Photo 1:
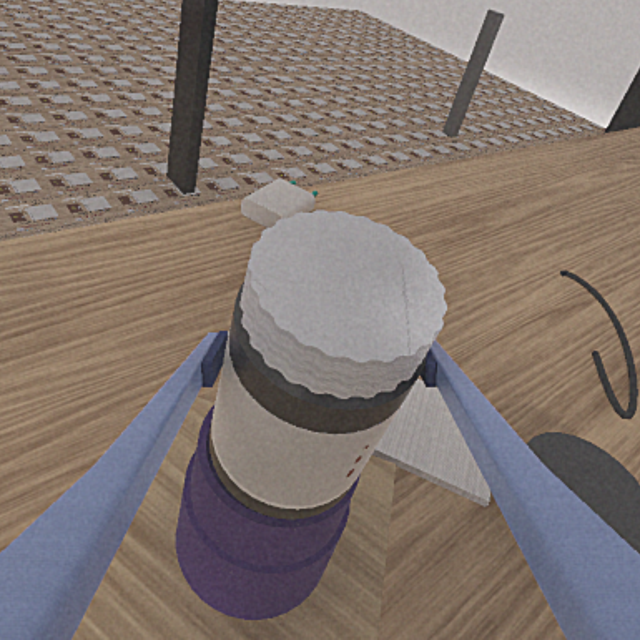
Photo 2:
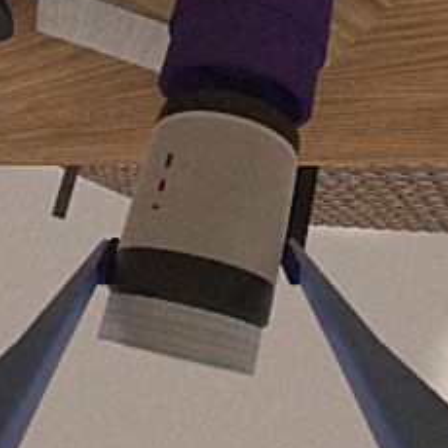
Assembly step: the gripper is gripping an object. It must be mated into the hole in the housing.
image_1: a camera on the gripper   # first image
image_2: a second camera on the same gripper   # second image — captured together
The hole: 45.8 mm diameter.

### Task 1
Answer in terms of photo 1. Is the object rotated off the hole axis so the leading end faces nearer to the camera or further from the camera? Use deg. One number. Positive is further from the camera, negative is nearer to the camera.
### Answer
8
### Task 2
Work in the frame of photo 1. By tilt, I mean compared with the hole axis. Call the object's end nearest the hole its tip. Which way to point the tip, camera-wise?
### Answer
Toward the camera.
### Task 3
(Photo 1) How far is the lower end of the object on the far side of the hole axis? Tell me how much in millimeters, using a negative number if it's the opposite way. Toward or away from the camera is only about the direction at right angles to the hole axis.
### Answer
-7
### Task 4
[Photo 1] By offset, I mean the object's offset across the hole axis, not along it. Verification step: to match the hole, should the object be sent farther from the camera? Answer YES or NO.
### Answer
YES
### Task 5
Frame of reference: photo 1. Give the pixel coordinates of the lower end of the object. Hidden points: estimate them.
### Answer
(286, 442)
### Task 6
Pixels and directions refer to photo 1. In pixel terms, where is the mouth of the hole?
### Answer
(281, 445)
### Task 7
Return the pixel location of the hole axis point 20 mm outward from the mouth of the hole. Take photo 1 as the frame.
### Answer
(294, 403)
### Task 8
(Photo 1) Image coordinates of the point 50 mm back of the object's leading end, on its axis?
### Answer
(327, 335)
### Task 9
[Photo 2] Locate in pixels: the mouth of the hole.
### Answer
(234, 101)
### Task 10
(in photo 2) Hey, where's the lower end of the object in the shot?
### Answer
(229, 126)
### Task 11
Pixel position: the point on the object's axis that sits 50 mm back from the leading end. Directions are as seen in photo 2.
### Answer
(191, 289)
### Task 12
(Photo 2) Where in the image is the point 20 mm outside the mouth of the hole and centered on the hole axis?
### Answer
(221, 158)
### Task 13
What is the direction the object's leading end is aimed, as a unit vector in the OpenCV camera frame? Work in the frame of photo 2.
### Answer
[0.23, -0.88, 0.42]
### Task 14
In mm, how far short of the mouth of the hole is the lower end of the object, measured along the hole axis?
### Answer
12 mm
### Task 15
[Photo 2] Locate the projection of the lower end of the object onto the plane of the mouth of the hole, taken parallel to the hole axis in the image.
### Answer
(237, 92)
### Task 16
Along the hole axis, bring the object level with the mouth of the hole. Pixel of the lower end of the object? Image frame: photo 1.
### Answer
(278, 466)
